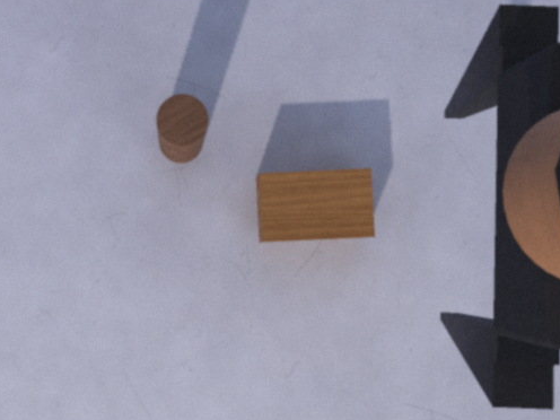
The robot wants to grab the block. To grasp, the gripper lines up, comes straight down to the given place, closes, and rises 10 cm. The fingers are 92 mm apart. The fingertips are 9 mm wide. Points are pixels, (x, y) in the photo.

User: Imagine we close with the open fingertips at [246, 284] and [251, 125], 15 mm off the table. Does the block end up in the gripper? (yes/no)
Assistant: no
